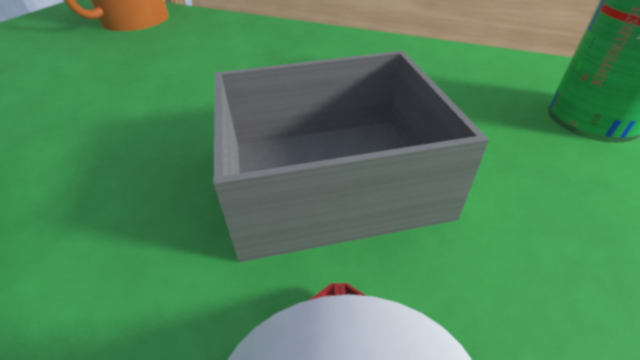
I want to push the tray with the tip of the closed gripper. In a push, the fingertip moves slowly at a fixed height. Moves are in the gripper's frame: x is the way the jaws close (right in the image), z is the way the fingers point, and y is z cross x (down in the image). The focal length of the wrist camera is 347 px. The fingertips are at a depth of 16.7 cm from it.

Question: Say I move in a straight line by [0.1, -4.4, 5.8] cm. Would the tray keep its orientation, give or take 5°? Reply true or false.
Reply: true

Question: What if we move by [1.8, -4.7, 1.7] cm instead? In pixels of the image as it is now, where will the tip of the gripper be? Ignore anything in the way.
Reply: [373, 191]
